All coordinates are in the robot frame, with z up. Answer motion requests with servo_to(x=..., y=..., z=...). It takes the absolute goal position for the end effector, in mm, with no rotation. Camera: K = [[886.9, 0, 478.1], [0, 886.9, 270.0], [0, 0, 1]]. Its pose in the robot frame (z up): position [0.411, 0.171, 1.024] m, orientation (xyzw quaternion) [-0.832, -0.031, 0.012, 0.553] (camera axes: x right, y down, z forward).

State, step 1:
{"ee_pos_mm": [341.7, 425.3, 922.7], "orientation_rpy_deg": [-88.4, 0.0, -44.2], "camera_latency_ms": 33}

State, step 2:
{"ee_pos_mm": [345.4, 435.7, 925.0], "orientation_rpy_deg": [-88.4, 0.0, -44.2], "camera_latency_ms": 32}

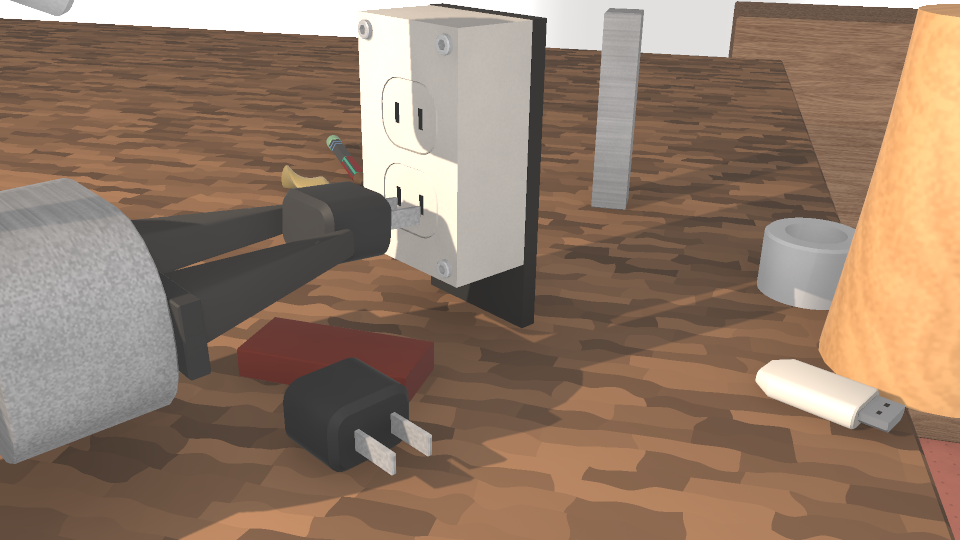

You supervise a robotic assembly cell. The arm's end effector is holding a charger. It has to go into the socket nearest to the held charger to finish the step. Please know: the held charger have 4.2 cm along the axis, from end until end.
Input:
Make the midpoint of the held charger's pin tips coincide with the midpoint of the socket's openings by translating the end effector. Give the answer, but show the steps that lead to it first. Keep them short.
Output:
Now at [345.4, 435.7, 925.0]
Move by [0.2, 3.8, 2.4]
x: 345.4 + 0.2 = 345.6
y: 435.7 + 3.8 = 439.5
z: 925.0 + 2.4 = 927.4
Answer: servo_to(x=345.6, y=439.5, z=927.4)
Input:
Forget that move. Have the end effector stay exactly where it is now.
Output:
servo_to(x=345.4, y=435.7, z=925.0)
